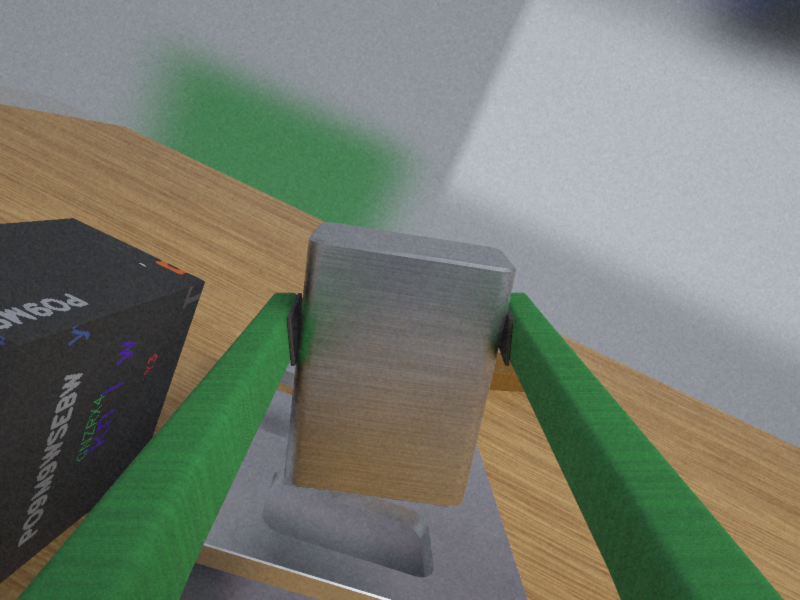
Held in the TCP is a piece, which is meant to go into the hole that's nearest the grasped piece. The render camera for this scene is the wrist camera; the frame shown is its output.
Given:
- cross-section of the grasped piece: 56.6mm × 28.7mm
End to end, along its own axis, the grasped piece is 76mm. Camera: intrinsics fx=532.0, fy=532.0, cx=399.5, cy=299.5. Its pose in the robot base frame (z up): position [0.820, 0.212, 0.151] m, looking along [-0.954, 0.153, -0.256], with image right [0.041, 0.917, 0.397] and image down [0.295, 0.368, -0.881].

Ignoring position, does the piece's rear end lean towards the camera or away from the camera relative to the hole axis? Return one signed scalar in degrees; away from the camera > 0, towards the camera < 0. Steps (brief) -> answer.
If it were straight, the piece would be seen about 58° from end-on
It's seen about 54° from end-on
Its rear end leans 58 - 54 = 4° towards the camera, so its lower end points away from the camera
Answer: -4
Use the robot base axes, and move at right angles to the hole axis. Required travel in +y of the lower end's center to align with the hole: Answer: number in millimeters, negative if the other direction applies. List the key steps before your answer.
Move right ≈ 0.1 mm, along [0.26, 0.97, 0.00]
Move away from the camera ≈ 4.4 mm, along [-0.97, 0.26, 0.00]
y: 0.1 × 0.97 + 4.4 × 0.26 = 1.2 mm
Answer: 1.2
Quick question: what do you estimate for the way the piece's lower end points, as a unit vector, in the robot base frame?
[-0.02, 0.25, -0.97]
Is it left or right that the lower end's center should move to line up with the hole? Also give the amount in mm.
Right, 0.1 mm
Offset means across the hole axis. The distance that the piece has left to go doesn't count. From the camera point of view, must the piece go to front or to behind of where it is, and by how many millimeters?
To behind, 4.4 mm
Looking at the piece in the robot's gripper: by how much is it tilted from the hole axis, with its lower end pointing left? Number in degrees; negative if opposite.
-14
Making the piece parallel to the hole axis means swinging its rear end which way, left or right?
Right
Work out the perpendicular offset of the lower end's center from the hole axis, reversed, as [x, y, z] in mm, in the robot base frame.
[-4.2, 1.2, 0.0]
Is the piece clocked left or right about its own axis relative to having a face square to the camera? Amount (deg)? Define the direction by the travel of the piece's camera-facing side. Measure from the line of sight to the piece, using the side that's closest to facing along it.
Right, 3°
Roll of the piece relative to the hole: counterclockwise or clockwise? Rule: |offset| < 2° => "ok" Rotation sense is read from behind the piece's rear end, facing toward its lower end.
Clockwise
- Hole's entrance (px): (351, 519)
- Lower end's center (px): (375, 469)
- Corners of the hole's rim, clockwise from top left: (276, 464), (426, 514), (436, 582), (258, 526)
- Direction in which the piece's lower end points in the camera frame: [-0.15, 0.94, 0.30]
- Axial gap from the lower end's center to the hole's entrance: 24.6 mm
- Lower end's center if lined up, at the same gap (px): (379, 463)
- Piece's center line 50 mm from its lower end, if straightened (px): (439, 338)
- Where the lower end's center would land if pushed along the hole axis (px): (347, 527)
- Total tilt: 15°
